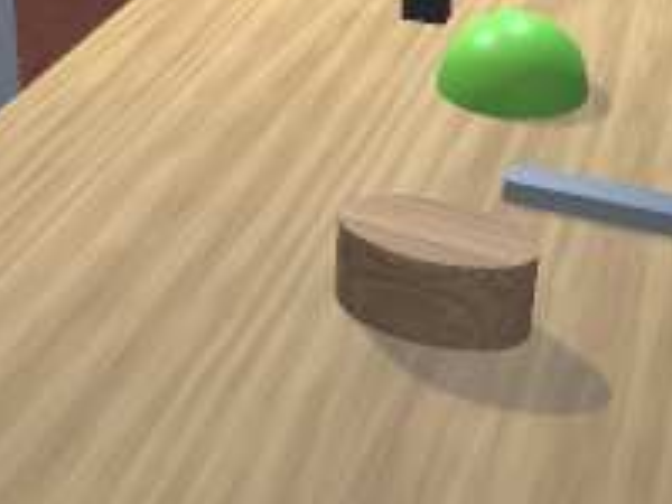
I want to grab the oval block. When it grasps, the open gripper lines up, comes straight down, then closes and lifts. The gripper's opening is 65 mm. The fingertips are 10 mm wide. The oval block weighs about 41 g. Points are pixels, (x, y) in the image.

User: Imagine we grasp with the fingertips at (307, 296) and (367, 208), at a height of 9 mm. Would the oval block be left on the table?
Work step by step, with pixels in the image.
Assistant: Way in: clear.
The fingers overlap it by 22 mm from their tips.
They only catch its edge, so the first finger pushes it aside.
Answer: Yes
